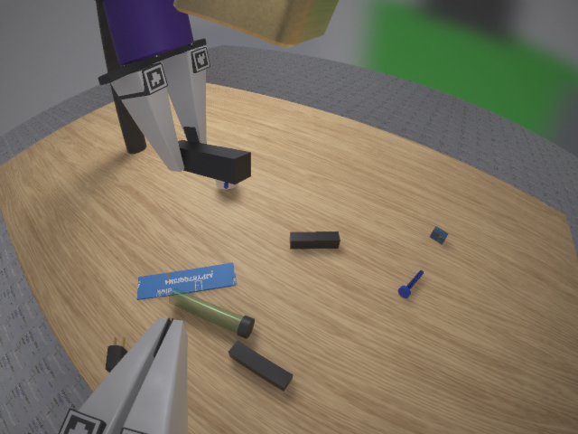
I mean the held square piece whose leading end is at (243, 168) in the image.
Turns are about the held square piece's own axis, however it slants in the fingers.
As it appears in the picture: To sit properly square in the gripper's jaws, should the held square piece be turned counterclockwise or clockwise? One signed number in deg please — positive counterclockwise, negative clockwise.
+14
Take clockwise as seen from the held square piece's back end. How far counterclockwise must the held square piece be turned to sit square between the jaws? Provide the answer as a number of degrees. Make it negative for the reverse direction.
-14
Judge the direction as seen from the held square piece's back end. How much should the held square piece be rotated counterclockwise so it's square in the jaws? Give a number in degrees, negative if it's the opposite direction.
-14
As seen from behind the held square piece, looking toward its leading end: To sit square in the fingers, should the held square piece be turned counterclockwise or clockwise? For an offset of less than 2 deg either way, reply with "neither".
clockwise
